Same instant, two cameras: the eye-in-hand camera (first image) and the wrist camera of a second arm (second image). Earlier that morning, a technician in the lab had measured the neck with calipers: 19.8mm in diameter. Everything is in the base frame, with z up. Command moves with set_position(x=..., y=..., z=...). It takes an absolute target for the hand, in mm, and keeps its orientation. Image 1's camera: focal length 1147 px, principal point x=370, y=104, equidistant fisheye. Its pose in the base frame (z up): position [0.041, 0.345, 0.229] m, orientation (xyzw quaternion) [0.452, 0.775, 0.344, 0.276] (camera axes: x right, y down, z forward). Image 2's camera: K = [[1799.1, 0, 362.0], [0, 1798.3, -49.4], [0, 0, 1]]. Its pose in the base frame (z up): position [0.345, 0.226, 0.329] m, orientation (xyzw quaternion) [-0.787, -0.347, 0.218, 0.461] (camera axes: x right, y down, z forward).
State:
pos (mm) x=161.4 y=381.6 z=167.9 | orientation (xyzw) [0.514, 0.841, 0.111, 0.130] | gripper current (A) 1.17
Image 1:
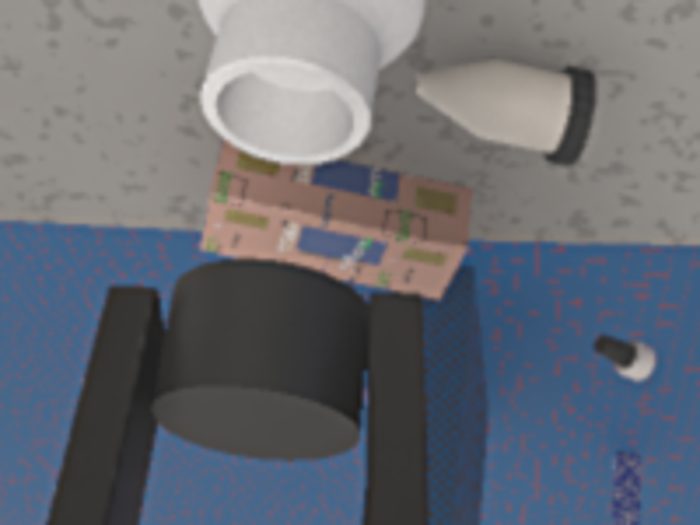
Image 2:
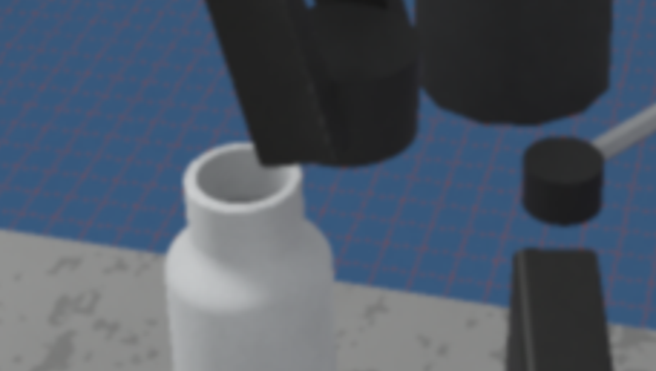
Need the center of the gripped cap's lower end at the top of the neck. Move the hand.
set_position(x=144.3, y=373.6, z=153.2)
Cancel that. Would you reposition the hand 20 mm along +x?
set_position(x=181.4, y=381.6, z=167.9)
